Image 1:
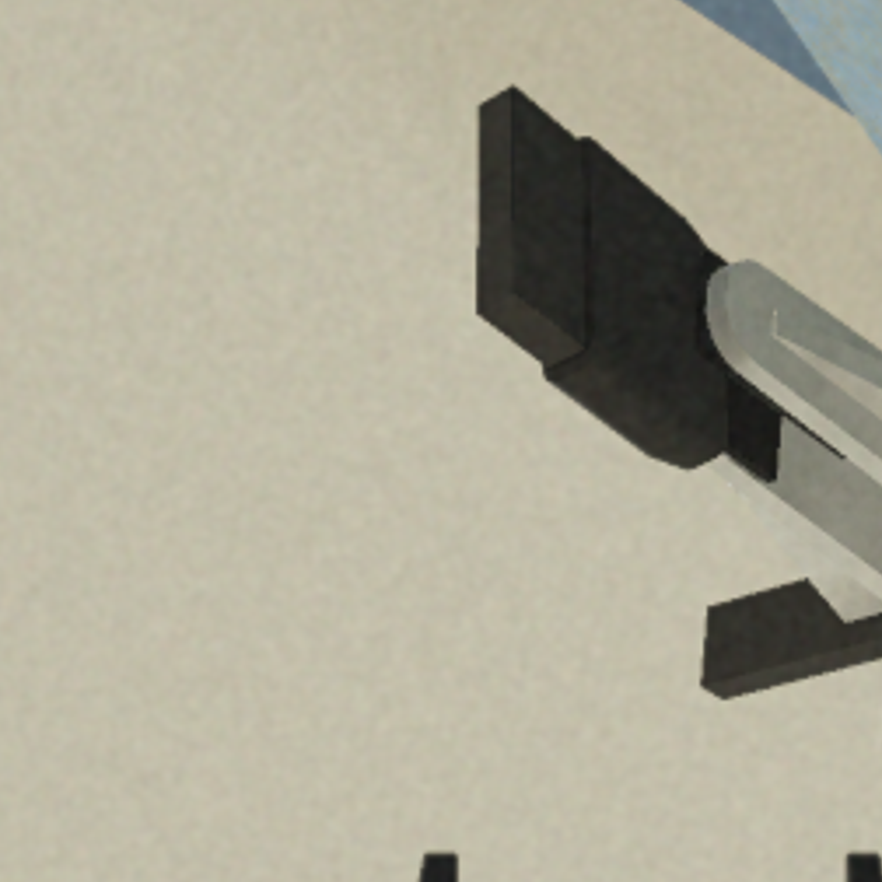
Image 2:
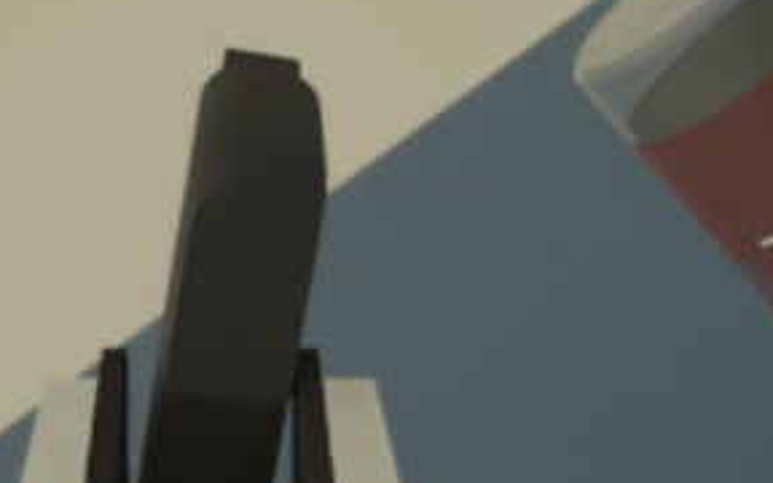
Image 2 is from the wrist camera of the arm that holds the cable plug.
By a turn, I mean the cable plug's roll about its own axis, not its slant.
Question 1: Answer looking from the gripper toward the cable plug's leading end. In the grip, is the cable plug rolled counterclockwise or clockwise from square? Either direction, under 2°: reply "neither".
Clockwise
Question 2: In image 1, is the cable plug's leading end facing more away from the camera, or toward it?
Toward
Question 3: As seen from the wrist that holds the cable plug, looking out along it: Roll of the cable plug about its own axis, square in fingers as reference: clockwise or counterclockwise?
Clockwise
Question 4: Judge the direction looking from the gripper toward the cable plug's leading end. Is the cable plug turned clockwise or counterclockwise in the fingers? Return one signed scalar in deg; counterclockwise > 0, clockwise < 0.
-9
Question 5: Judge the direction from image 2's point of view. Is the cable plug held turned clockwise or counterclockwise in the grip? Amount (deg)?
Clockwise, 9°
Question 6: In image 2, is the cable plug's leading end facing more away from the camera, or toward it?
Away
